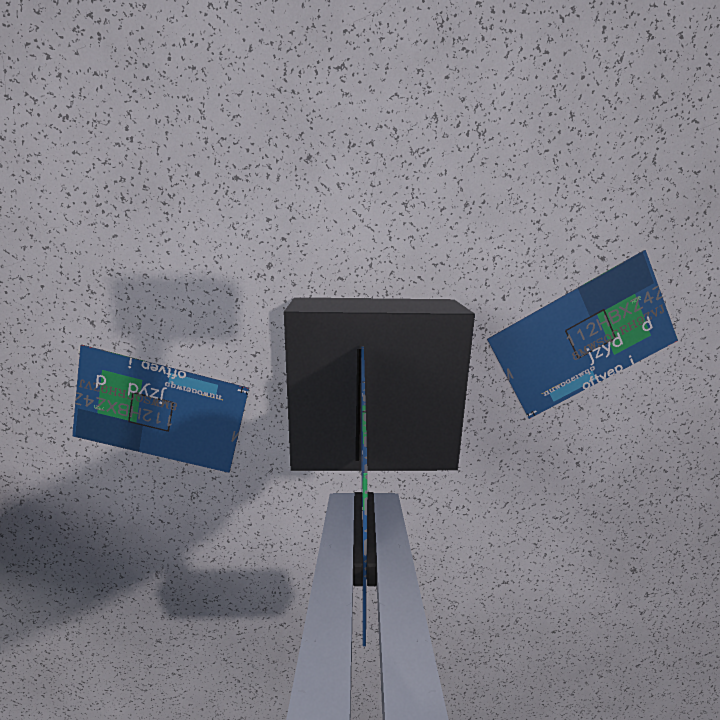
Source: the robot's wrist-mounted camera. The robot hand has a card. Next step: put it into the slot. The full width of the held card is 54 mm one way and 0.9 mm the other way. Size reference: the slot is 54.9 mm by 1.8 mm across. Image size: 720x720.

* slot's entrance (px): (358, 407)
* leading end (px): (362, 404)
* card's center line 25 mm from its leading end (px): (363, 434)
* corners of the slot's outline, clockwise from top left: (357, 350), (361, 350), (359, 460), (355, 460)
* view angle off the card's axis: 27°
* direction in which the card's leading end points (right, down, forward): [0.00, -0.35, 0.94]
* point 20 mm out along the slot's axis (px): (359, 429)
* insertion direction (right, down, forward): [-0.03, -0.32, 0.95]
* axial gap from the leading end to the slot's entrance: 3 mm
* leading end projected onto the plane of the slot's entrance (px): (362, 401)
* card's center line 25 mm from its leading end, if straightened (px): (364, 432)
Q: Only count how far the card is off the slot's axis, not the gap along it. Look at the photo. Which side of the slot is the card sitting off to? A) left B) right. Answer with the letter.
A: B
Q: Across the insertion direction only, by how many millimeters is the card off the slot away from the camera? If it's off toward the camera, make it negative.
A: -3 mm
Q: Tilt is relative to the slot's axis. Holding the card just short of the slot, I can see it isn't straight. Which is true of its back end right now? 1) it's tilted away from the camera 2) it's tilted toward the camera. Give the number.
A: 1
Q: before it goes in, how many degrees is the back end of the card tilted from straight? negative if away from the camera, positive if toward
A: -2°
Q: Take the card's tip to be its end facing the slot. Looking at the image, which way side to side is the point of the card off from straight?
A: Right
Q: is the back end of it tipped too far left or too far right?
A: left
